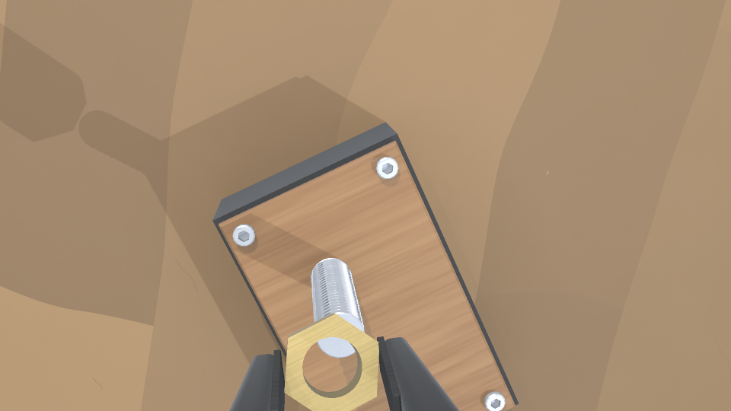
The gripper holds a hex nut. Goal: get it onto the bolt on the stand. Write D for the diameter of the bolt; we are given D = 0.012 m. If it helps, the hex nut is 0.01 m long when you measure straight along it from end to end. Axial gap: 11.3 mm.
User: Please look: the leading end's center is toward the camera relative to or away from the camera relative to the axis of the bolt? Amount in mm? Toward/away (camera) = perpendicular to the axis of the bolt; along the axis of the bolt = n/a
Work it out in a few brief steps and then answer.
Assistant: Leading end at (329, 363), bolt at (340, 335)
Gap along the axis ≈ 11.3 mm
Pushed straight on, it lands at (327, 342)
Its miss has a component of 4.8 px away from the camera
Scale that way ≈ 3.93 px/mm
Offset = 4.8 / 3.93 = 1.2 mm
Answer: Away, 1.2 mm

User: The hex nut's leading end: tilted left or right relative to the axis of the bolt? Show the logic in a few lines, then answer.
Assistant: Leading end at (329, 363)
10 mm back along its center line: (332, 367)
If it were straight, that would be at (331, 383)
The difference has a component of 2.6 px right
At about 4.8 px/mm, that's 2.6 / 4.8 = 0.5 mm
Its tail end leans asin(0.5 / 10) = 3° that way, so its leading end points left
Answer: Left

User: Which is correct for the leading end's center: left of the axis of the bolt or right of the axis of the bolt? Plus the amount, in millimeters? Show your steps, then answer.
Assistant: Leading end at (329, 363), bolt at (340, 335)
Gap along the axis ≈ 11.3 mm
Pushed straight on, it lands at (327, 342)
Its miss has a component of 13.7 px left
Scale that way ≈ 4.24 px/mm
Offset = 13.7 / 4.24 = 3.2 mm
Answer: Left, 3.2 mm

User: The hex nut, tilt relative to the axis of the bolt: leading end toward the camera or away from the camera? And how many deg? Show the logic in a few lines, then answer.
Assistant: If it were straight, the hex nut would be seen about 25° from end-on
It's seen about 6° from end-on
Its tail end leans 25 - 6 = 19° toward the camera, so its leading end points away from the camera
Answer: Away, 19 degrees
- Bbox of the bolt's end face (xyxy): [316, 312, 364, 358]
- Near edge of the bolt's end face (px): (337, 313)
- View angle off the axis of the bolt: 23 degrees
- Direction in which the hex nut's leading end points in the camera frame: [-0.10, 0.12, 0.99]
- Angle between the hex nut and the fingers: 20 degrees
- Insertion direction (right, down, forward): [-0.09, -0.23, 0.97]
